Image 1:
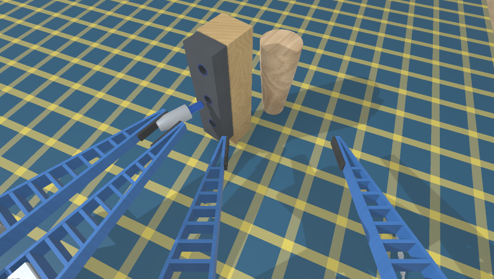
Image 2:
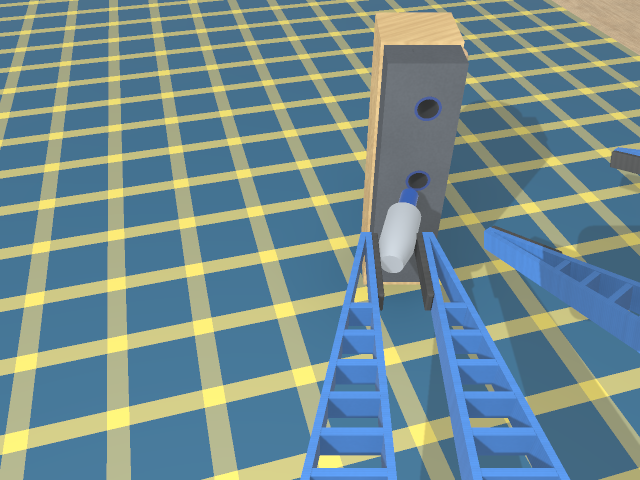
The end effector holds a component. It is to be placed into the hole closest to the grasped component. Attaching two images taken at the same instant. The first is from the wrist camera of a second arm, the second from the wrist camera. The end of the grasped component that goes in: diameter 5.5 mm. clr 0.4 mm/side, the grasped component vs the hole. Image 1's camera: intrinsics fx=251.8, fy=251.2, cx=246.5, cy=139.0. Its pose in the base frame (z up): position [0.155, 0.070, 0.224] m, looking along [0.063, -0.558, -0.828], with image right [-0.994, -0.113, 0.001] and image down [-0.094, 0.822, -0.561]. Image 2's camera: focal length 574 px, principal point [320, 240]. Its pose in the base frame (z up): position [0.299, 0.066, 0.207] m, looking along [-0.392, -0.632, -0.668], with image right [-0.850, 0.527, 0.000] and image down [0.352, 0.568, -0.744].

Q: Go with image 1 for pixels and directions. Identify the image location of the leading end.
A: [202, 103]

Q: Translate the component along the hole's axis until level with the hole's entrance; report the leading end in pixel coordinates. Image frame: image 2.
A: [408, 187]

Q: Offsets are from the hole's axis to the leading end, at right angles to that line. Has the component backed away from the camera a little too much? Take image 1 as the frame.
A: Yes

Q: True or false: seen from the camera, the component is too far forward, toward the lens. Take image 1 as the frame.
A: False

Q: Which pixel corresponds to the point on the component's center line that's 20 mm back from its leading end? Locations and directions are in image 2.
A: [399, 235]

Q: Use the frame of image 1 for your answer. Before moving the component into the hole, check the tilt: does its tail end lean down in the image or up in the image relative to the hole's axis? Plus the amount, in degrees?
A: 12 deg up

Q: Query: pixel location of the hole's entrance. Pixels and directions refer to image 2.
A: [417, 180]

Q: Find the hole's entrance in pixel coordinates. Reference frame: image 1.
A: [208, 99]

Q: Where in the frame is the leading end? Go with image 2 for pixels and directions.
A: [410, 193]

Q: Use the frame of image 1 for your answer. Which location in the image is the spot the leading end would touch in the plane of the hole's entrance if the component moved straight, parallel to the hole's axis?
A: [205, 101]

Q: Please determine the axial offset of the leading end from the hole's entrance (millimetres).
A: 3.2

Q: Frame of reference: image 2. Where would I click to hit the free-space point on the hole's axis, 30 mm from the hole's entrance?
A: [431, 244]

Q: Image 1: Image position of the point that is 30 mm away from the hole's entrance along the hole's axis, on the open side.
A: [174, 128]

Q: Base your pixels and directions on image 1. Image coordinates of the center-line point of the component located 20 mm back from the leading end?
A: [176, 117]

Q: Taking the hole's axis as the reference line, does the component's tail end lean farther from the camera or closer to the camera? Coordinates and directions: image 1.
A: Farther

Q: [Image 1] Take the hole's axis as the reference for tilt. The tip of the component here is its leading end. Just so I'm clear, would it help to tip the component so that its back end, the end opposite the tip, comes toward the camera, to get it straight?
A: Yes
